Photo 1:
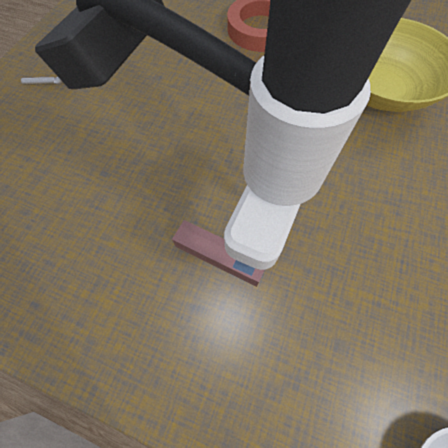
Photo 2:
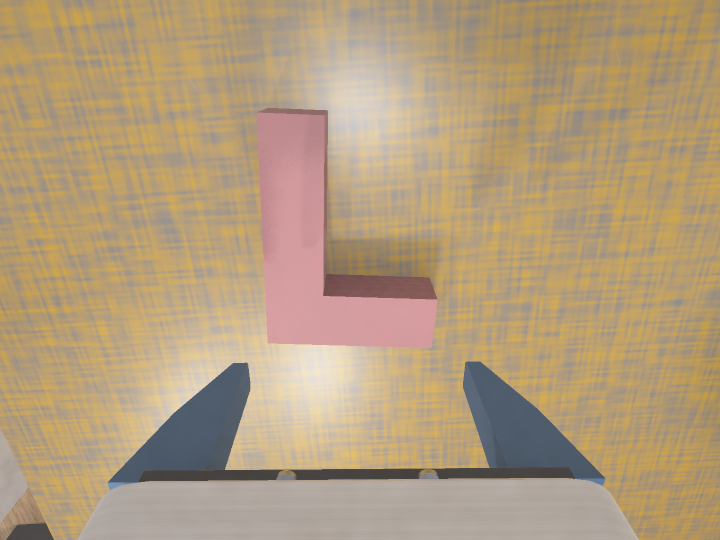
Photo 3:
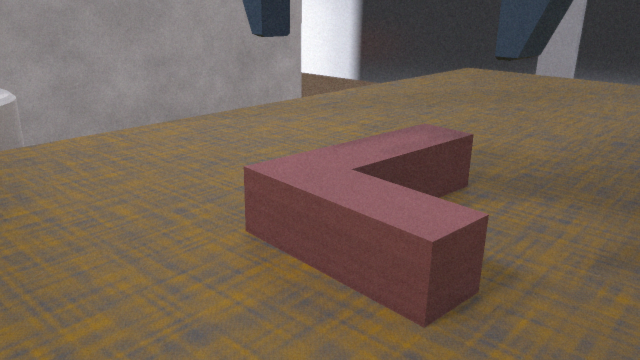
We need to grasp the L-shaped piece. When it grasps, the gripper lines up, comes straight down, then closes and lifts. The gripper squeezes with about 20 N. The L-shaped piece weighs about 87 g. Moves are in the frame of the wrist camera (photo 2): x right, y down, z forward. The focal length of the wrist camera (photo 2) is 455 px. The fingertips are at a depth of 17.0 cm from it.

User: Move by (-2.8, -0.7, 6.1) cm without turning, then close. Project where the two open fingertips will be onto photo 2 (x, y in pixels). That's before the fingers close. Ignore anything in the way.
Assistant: (222, 333) and (380, 332)

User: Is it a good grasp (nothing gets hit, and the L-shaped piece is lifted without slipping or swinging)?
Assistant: No
